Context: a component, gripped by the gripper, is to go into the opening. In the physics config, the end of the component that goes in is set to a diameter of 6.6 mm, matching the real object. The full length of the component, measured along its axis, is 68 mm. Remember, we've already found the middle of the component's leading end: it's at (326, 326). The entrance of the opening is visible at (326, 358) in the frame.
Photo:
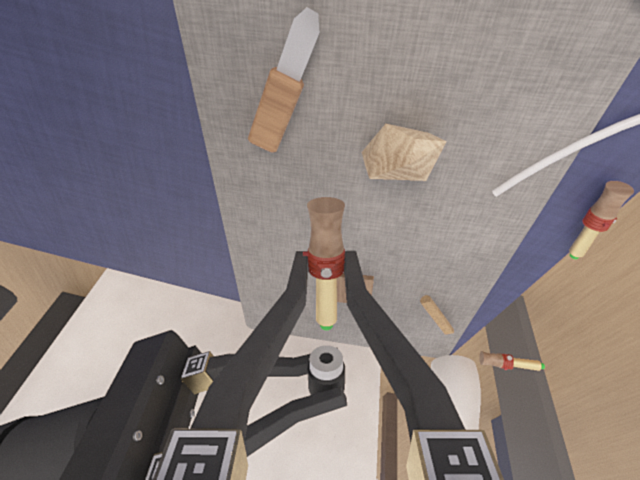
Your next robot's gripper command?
Shift the component 0.0065 m nearer to the camera. Then push it straight in.
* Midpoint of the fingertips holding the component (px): (326, 259)
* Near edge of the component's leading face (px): (326, 330)
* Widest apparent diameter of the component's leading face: 13 px
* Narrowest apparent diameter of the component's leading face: 9 px
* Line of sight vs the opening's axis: 41 degrees
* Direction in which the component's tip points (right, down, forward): [0.01, 0.86, 0.52]
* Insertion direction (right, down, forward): [0.01, 0.86, 0.52]
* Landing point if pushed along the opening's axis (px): (326, 348)
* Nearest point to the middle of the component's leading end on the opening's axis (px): (326, 335)
